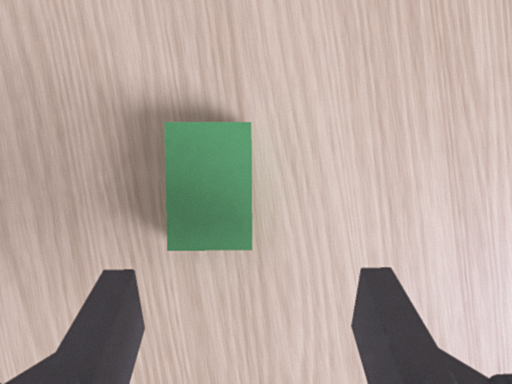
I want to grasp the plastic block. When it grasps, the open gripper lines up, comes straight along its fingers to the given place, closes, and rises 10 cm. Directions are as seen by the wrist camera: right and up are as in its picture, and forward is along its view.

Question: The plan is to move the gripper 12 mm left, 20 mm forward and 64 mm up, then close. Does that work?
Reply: No.

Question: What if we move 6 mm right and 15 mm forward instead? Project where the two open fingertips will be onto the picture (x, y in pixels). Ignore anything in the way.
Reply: (173, 287) and (363, 286)

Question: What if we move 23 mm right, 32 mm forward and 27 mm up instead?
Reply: (231, 199) and (397, 198)
